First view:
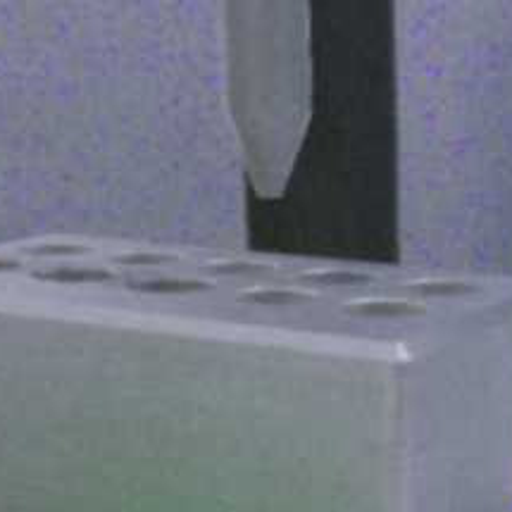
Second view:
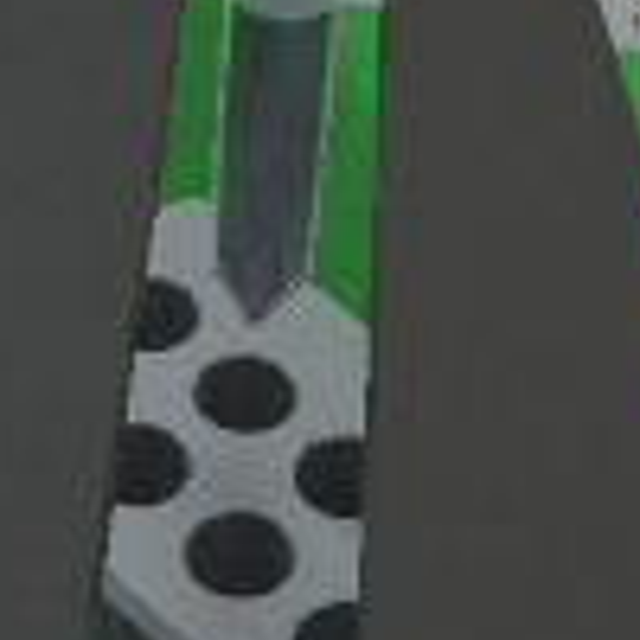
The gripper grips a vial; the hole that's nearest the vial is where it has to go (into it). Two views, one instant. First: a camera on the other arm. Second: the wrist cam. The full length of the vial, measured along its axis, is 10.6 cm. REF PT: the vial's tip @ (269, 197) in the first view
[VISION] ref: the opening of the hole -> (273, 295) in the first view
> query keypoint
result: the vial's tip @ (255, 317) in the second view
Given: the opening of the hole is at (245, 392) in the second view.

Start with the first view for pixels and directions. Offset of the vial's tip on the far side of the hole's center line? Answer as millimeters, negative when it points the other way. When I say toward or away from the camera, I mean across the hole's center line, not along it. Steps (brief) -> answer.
The first view: tip at (269, 197), hole at (273, 295)
The second view: tip at (255, 317), hole at (245, 392)
Let g be the gap along the axis, d the offset away from the first view's camera, and s the offset to the right in the first view
s ≈ -0.2 mm
In the first view it looks 12.3 mm out along the axis: 0.98 g + 0.18 d = 12.3
In the second view it looks 8.7 mm out along the axis: 0.65 g - 0.75 d + 0.14 s = 8.7
Solving: g = 12.7 mm, d = -0.7 mm
Final answer: -0.7
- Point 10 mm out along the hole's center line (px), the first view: (271, 217)
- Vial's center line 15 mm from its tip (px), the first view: (265, 72)
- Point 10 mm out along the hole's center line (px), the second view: (250, 336)
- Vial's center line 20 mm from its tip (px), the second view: (265, 201)
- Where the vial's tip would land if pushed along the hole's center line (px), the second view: (248, 388)
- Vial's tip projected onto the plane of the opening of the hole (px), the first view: (271, 296)
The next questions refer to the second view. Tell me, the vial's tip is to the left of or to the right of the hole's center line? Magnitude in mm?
0.4 mm right
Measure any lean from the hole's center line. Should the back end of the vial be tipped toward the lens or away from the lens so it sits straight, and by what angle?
Away from the lens, 4°
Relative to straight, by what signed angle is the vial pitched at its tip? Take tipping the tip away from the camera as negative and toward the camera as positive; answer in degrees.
-4°
